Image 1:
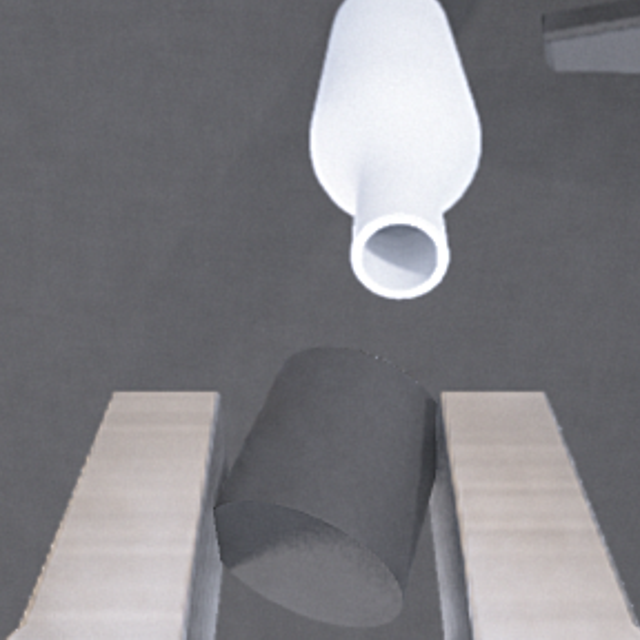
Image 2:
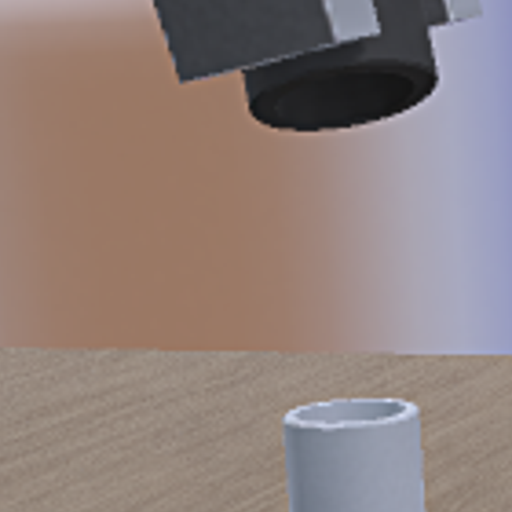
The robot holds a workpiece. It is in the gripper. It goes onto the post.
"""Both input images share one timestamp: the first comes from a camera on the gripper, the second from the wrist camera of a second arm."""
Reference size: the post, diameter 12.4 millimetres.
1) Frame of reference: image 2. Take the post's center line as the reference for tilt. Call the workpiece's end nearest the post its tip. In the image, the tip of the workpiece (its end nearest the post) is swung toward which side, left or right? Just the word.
right

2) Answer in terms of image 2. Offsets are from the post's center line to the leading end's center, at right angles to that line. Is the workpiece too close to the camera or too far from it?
Too far

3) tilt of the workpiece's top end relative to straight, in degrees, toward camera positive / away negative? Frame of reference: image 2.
-20°

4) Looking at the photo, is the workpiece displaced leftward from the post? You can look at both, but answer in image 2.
No

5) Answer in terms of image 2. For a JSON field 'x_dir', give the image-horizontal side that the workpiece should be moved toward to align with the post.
left
